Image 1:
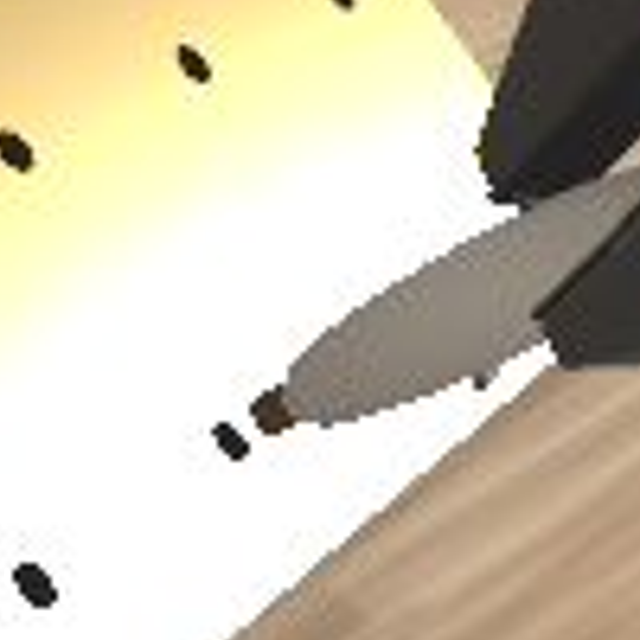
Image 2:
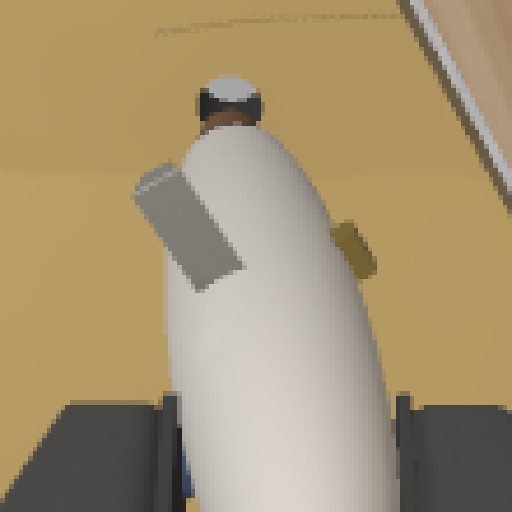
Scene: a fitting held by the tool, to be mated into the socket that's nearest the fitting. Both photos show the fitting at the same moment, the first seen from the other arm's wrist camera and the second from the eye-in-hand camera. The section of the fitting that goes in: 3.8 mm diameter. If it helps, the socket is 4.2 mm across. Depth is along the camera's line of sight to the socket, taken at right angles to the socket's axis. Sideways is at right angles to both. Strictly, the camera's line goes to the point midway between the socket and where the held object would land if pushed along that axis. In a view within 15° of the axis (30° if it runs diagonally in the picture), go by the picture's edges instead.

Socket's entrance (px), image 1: (230, 440)
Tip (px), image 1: (263, 417)
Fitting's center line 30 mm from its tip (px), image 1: (542, 272)
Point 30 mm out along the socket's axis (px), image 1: (478, 257)
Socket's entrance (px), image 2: (229, 107)
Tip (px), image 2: (229, 137)
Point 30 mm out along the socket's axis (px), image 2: (211, 379)
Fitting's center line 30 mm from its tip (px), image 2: (280, 397)
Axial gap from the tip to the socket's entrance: 4 mm
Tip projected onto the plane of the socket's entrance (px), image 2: (231, 107)
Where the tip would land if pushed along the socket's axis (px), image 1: (230, 441)

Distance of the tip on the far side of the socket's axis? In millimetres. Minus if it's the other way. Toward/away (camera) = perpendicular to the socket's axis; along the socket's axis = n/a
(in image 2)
0

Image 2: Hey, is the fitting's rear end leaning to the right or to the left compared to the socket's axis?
Right

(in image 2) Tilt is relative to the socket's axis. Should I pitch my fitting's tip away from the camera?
No.

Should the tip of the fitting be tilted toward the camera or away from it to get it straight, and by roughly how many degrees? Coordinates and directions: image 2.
Toward the camera, 3.9°
